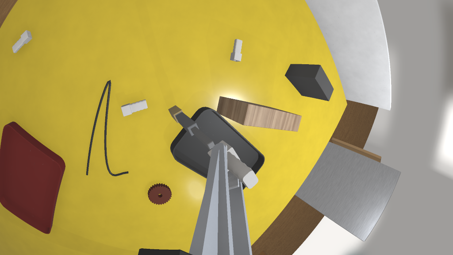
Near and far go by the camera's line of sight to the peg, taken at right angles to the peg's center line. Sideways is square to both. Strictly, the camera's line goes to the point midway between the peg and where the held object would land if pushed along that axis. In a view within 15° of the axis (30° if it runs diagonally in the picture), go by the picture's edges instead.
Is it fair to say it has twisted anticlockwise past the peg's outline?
Yes

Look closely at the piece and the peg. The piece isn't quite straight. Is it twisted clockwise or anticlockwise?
anticlockwise
